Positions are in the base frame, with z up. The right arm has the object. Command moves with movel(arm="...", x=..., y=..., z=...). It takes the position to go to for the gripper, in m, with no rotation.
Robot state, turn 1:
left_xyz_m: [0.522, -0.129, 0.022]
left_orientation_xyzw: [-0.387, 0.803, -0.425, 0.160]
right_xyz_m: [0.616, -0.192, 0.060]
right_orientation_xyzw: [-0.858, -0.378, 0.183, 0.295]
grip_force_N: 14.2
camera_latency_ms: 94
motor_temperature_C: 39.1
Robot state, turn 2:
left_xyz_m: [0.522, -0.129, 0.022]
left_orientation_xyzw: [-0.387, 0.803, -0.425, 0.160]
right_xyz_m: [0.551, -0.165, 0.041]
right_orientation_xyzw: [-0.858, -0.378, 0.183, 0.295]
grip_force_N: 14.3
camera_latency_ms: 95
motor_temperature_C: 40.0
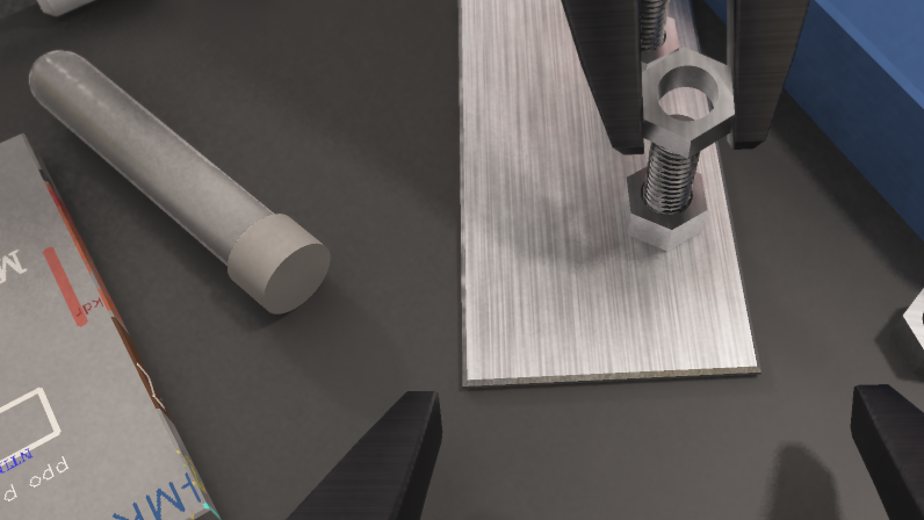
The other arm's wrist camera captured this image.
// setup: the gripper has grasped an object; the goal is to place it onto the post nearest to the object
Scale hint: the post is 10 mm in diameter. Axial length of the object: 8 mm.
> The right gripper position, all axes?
[0.551, -0.165, 0.041]
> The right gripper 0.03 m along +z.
movel(arm="right", x=0.551, y=-0.165, z=0.071)
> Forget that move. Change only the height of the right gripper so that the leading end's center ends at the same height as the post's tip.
movel(arm="right", x=0.551, y=-0.165, z=0.036)
